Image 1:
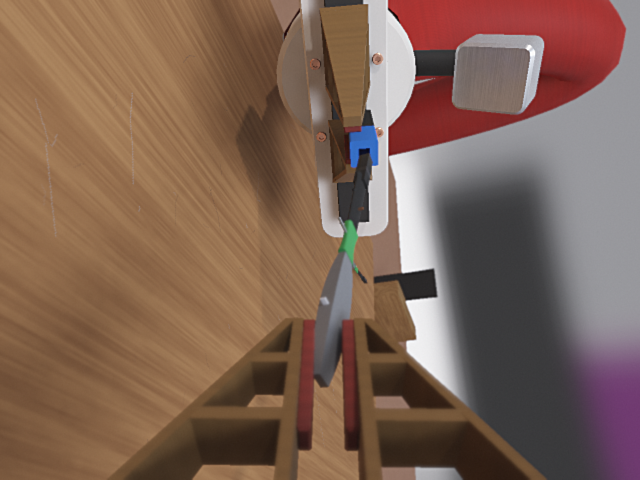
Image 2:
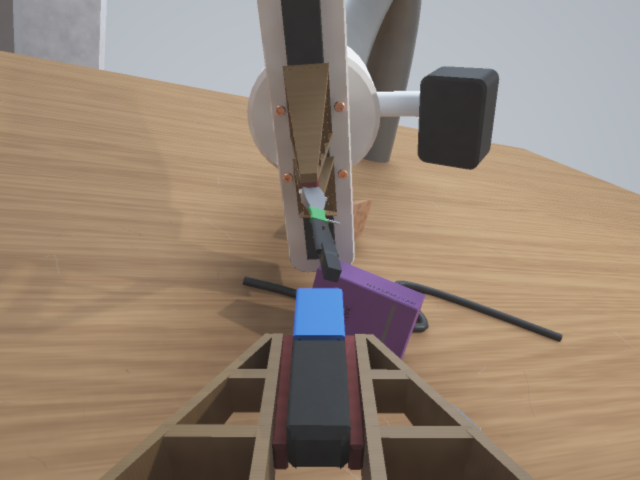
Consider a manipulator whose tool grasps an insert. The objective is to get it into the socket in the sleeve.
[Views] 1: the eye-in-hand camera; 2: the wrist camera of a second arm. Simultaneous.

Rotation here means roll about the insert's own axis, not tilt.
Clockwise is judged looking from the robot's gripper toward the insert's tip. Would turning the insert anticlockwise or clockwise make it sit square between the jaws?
Clockwise
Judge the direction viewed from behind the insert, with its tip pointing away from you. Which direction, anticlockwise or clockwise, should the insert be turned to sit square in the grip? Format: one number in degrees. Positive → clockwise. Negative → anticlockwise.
23
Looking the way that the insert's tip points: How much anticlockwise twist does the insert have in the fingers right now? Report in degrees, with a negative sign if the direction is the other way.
23
